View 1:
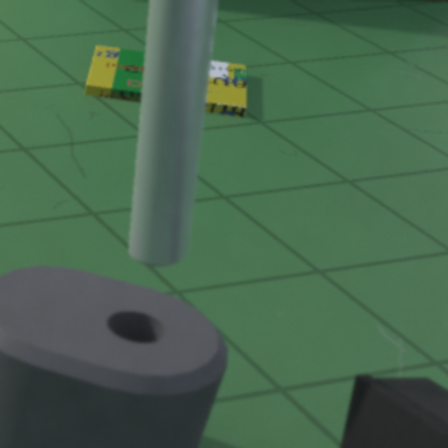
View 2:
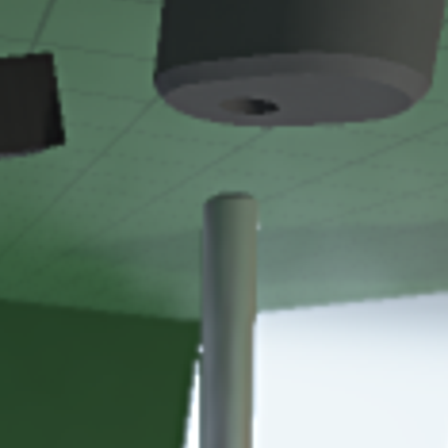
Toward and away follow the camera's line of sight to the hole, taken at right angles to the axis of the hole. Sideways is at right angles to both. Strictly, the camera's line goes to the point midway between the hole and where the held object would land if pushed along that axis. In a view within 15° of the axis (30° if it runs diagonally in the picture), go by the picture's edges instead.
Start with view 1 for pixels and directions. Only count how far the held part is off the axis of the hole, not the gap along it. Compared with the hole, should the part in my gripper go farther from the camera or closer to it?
It should go farther from the camera.
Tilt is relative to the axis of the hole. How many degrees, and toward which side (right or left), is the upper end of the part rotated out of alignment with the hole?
9° to the left
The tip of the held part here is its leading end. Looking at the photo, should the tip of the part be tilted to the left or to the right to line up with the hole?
To the left.
